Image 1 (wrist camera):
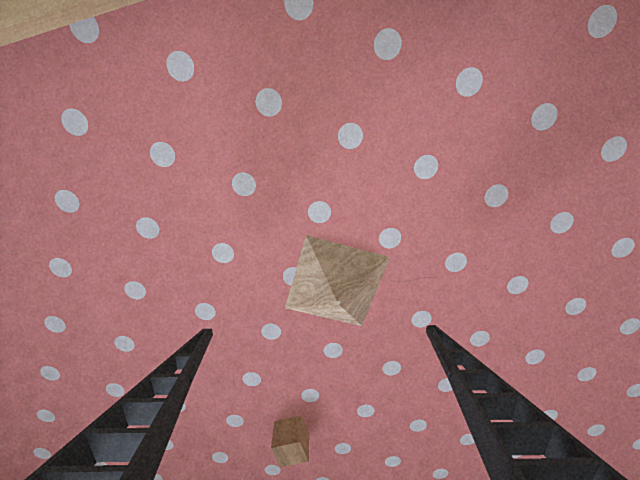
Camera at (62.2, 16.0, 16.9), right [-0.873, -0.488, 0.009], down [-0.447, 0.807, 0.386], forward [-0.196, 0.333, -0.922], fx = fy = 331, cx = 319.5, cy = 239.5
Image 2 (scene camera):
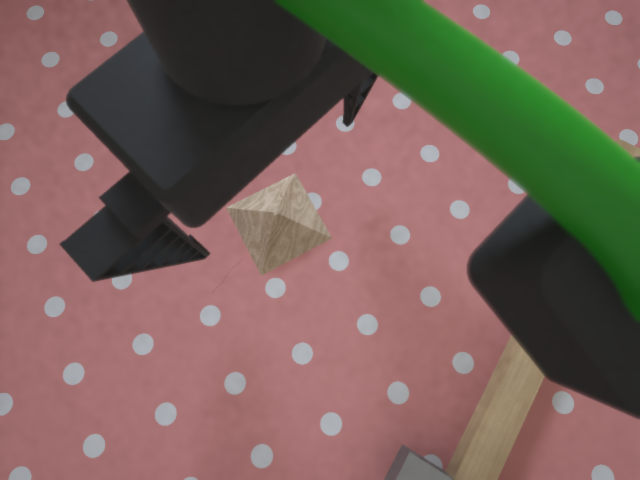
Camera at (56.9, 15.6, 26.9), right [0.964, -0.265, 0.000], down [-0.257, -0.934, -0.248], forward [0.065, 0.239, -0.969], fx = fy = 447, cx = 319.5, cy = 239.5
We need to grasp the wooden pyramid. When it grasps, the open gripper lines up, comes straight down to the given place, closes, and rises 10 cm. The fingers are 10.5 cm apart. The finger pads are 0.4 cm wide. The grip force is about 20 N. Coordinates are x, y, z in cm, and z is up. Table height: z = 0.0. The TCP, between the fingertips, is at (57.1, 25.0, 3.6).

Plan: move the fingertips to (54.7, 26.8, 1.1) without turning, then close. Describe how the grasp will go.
The fingers miss it, and close on air.

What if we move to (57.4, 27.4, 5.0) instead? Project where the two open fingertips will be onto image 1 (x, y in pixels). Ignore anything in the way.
(178, 383) and (398, 380)

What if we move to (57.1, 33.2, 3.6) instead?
(158, 434) and (340, 431)
